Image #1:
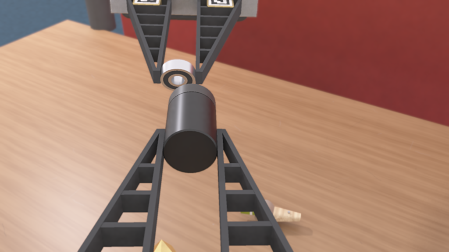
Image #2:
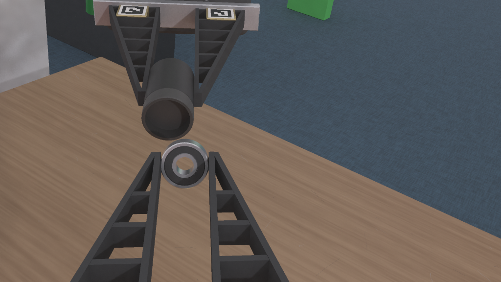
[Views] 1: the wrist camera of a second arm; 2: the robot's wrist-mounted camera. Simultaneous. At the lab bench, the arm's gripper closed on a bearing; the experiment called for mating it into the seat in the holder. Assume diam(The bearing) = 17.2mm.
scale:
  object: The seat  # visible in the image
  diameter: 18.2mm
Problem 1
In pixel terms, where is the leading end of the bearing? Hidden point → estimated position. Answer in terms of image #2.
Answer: (185, 161)

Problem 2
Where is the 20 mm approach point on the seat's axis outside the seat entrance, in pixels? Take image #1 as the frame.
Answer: (193, 83)

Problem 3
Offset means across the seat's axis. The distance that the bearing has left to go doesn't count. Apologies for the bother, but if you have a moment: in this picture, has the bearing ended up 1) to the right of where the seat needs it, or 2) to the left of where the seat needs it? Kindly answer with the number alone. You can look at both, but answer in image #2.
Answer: 1

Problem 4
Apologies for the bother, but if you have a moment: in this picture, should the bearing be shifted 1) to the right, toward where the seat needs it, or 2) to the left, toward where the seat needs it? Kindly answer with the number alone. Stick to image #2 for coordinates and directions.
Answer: 2

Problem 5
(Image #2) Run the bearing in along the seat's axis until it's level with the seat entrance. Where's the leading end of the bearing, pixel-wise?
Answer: (186, 123)

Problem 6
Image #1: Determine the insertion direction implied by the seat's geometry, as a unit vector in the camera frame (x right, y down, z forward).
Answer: [0.04, 0.54, -0.84]

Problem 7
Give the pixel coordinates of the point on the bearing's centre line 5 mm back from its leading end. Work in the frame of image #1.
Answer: (178, 72)

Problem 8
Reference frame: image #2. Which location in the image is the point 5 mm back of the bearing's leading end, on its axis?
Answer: (184, 165)

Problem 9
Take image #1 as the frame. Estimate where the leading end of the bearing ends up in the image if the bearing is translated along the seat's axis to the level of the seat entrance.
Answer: (175, 107)

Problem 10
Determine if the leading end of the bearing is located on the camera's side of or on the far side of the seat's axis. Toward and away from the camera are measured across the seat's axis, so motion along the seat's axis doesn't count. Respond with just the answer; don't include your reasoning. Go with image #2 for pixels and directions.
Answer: far side

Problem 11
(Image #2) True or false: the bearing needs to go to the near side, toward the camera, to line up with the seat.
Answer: True

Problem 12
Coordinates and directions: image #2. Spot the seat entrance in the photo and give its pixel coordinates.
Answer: (167, 119)

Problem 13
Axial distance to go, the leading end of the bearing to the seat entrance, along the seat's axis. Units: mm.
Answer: 26 mm

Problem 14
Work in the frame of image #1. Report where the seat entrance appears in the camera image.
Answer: (192, 104)

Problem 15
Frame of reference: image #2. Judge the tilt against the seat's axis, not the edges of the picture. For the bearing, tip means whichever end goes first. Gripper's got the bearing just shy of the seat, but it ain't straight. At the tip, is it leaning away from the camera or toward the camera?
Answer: Away

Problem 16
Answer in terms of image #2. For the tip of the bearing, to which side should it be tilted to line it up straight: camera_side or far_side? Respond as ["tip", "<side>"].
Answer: ["tip", "camera_side"]

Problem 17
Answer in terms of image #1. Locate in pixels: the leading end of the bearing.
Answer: (177, 80)

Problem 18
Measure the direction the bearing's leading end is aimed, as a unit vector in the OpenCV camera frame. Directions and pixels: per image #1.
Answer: [0.01, 0.81, -0.59]

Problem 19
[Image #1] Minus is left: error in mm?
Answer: -7 mm

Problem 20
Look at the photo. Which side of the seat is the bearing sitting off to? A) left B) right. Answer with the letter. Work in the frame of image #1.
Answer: A

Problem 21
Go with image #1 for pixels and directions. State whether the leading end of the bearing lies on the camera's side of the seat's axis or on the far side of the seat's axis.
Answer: far side
